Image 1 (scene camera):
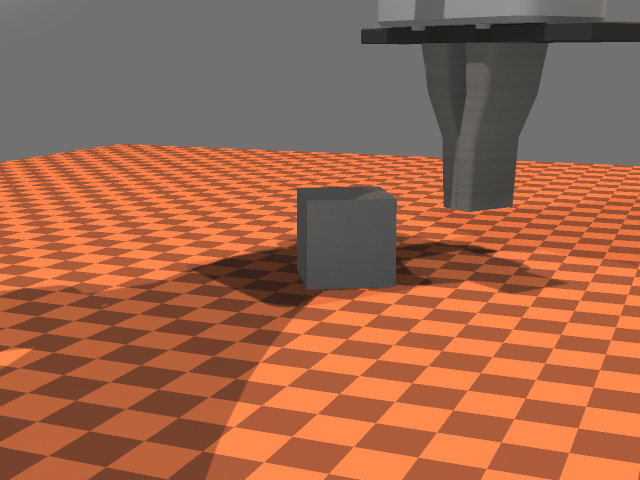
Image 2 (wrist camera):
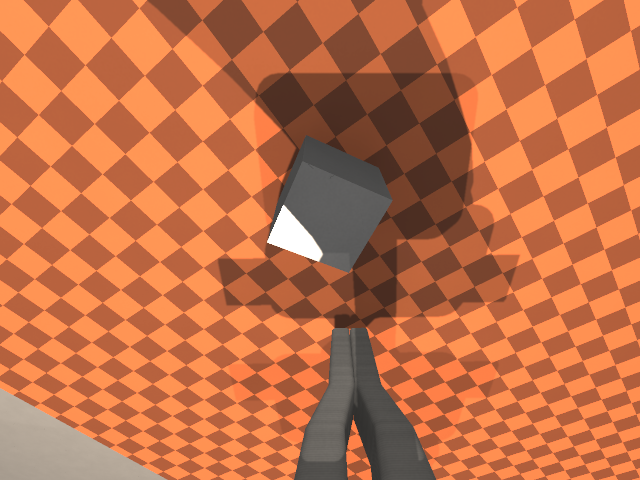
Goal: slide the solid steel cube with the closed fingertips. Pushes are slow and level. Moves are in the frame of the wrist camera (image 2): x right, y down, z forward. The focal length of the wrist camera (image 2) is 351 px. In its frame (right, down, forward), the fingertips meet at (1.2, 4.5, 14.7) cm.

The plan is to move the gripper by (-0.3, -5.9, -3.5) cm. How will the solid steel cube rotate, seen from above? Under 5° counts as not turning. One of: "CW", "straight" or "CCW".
CCW

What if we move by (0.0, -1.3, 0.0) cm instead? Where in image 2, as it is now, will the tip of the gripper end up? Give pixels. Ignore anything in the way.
(349, 316)

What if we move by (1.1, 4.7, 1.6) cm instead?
(369, 438)
